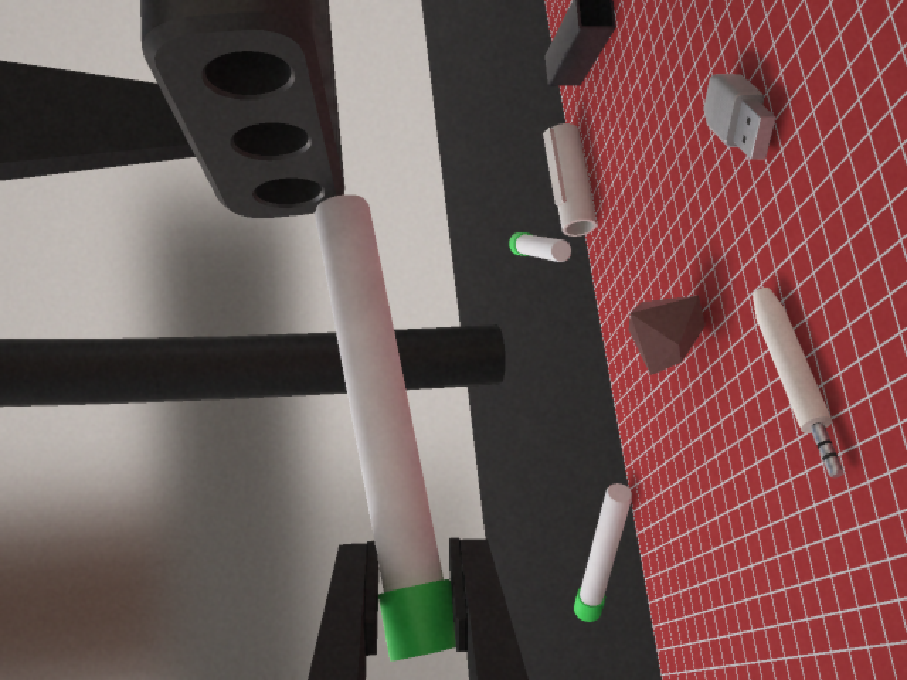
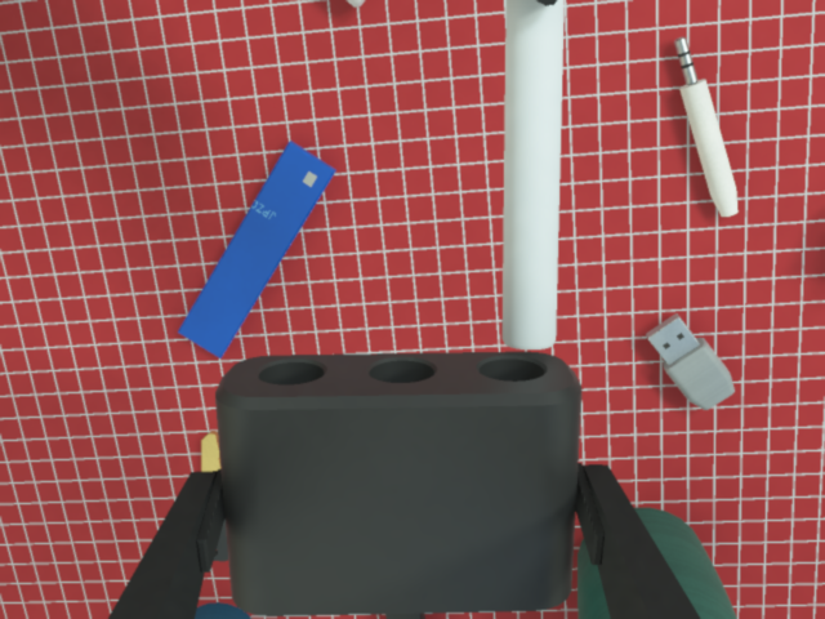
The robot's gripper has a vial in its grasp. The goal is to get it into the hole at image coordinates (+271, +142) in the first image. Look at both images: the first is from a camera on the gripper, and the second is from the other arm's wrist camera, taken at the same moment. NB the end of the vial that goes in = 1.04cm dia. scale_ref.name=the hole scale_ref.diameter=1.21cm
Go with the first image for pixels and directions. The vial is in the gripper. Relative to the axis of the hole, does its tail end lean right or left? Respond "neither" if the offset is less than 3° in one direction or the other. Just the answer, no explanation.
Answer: right
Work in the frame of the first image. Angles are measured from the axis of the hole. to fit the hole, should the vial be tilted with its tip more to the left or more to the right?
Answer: right
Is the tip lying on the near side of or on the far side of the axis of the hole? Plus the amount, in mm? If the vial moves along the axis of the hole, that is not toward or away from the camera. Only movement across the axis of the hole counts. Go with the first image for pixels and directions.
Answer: 24.0 mm to the far side
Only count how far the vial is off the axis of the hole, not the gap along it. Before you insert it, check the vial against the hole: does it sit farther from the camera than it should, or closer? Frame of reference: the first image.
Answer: Farther
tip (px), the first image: [341, 205]
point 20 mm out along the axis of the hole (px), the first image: [278, 256]
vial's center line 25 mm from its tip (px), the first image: [365, 330]
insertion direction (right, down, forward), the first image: [-0.11, -0.96, 0.26]
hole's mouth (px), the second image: [401, 369]
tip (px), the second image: [528, 343]
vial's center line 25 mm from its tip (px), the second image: [531, 215]
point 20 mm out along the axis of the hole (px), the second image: [400, 265]
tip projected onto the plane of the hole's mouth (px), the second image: [528, 350]
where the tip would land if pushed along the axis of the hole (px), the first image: [340, 198]
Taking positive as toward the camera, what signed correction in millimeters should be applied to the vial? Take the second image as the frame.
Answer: +11.1 mm
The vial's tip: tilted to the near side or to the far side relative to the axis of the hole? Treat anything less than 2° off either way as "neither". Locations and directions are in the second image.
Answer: near side
